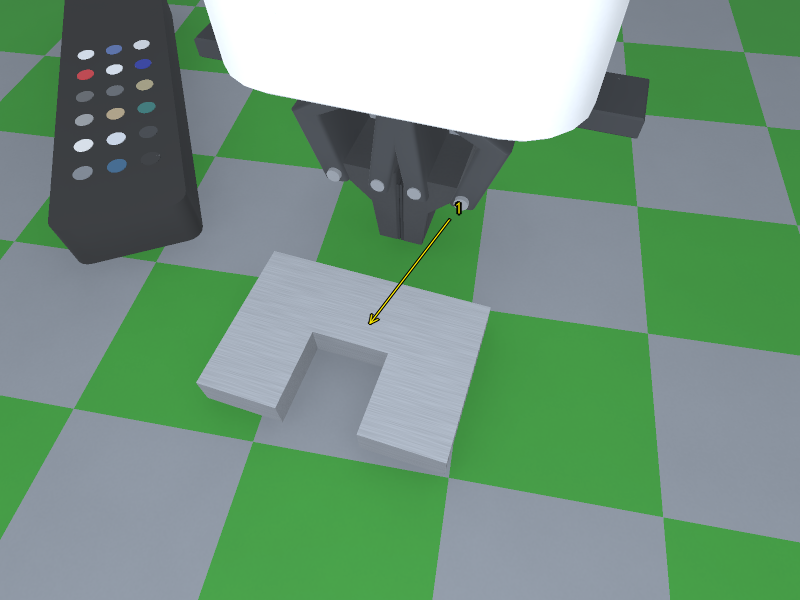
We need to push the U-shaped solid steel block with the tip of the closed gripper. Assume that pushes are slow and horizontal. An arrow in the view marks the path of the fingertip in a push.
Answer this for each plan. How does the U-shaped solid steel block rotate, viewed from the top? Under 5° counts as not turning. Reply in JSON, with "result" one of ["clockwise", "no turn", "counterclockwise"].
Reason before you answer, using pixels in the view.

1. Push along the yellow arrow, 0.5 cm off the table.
Center of mass: (353, 345)
Path: (449, 219) to (370, 323)
The line of the push goes through the center of mass.
That leaves almost no lever to turn it.
Answer: {"result": "no turn"}
